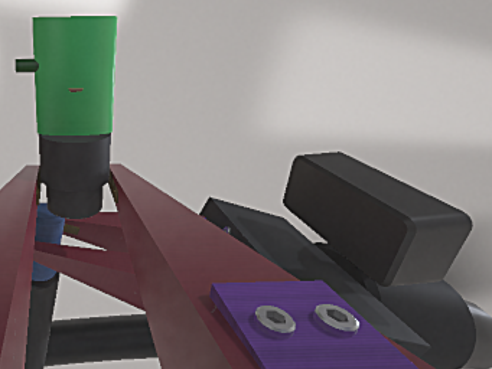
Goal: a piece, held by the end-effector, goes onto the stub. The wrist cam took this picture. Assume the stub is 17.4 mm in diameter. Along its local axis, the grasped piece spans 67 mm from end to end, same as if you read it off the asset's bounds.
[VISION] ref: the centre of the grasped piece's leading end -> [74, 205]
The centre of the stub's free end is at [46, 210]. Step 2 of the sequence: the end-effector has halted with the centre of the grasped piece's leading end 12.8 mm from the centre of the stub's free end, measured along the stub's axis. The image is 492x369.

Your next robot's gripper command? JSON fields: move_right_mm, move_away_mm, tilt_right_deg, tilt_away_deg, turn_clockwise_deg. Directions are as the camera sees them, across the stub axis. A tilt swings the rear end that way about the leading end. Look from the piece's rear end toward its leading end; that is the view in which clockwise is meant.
{"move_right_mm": -11.2, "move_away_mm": 13.7, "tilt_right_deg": 9, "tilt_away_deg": -3, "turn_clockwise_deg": 0}
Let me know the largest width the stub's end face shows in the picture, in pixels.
30 px
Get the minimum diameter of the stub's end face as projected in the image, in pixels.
16 px
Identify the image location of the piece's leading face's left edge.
[47, 205]
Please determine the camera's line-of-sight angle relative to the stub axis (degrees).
58°
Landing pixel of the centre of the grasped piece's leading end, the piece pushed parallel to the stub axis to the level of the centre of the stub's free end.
[69, 232]
